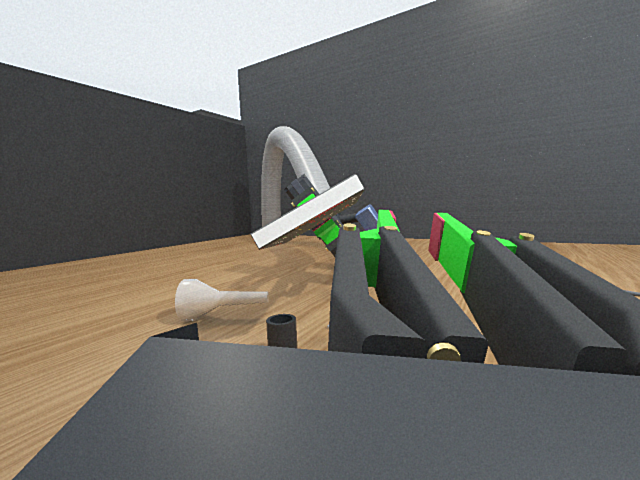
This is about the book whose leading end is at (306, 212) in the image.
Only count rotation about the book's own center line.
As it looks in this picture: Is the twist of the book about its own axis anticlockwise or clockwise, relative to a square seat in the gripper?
Clockwise

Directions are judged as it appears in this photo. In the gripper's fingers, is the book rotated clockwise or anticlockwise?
Clockwise

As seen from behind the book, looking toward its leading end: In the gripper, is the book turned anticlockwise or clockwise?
Anticlockwise

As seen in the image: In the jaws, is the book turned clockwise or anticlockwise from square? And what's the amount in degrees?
Clockwise, 8 degrees
